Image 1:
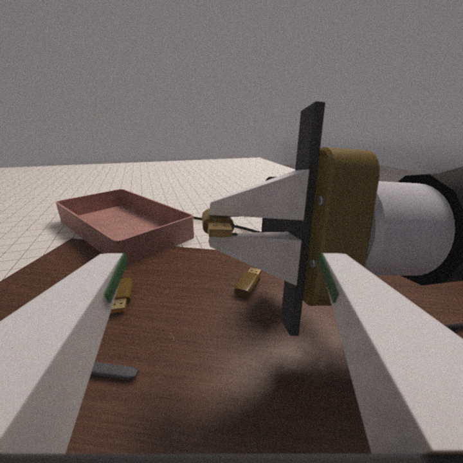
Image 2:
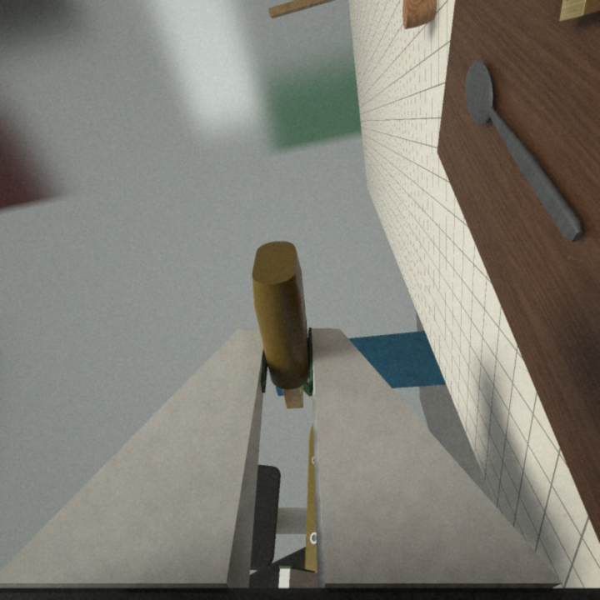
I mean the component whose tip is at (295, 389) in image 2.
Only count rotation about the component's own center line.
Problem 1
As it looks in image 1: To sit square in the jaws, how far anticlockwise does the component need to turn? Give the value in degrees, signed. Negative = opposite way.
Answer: 0
